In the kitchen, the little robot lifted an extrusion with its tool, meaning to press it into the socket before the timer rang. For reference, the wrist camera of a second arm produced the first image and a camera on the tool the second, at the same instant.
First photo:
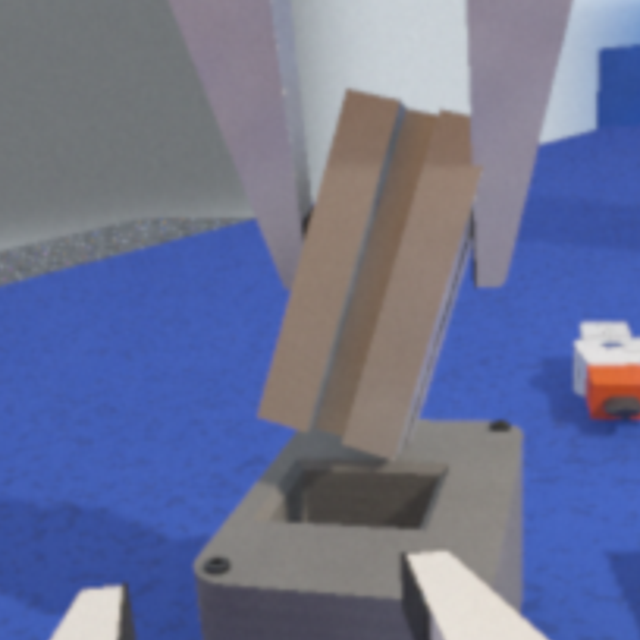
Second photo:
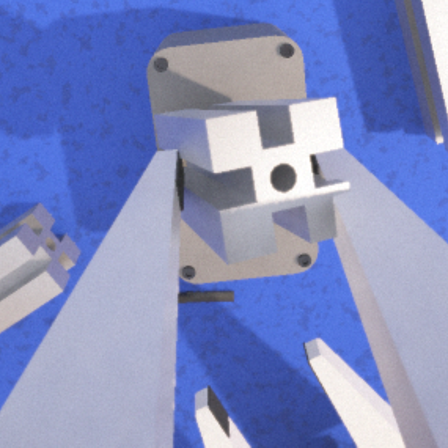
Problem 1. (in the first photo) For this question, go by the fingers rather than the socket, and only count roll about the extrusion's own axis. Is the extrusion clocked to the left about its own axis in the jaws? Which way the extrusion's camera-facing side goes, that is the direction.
No
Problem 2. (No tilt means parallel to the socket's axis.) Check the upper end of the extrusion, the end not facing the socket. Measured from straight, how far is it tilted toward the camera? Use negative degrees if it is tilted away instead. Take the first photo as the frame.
-9°
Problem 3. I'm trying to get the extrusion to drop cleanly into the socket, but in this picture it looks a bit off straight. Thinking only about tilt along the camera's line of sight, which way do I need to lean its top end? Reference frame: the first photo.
Toward the camera
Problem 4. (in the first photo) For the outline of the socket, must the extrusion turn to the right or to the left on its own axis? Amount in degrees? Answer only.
1° left
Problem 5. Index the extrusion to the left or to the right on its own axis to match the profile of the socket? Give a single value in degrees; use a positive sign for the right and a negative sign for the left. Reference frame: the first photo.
-1
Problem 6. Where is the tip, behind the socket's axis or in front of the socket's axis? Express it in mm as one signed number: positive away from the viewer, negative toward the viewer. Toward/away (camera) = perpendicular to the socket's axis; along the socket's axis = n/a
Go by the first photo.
12
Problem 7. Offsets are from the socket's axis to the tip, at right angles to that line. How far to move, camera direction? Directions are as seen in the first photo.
12 mm toward the camera.
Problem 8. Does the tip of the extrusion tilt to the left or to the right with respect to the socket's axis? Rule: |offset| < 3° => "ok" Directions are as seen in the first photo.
Left
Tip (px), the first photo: [337, 429]
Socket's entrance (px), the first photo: [355, 490]
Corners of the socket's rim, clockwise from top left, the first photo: [303, 461], [440, 466], [417, 525], [263, 517]
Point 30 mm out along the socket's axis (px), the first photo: [347, 353]
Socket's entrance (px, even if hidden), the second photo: [223, 169]
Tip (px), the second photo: [203, 151]
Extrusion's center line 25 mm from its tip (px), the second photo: [225, 158]
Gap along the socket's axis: 10 mm
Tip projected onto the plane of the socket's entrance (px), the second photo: [204, 141]
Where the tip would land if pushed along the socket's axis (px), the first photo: [340, 470]
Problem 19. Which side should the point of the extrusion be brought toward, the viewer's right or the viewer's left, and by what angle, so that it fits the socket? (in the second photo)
The viewer's right, 15°
